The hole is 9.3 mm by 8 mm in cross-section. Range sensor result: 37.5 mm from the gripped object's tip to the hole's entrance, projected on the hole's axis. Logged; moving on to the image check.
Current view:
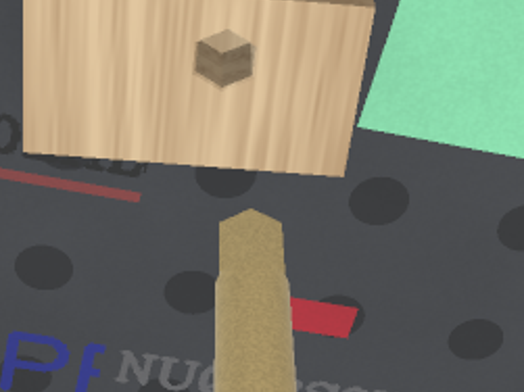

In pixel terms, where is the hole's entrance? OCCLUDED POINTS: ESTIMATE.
[225, 60]
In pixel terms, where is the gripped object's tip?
[250, 234]
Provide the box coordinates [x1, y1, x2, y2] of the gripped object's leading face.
[223, 211, 277, 256]
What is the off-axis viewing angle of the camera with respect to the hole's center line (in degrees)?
30°
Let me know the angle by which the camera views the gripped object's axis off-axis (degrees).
38°
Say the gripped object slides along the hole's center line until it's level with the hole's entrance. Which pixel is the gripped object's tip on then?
[244, 70]
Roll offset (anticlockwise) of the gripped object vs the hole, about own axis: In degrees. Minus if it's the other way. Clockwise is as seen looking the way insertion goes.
5
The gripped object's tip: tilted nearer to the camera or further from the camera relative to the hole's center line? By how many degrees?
0°
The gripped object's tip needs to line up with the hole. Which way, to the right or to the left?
Left
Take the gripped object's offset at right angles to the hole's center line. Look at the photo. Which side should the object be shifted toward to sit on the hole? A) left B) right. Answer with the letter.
A
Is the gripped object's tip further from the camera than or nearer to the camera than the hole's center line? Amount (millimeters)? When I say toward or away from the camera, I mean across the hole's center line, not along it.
Further, 1.7 mm
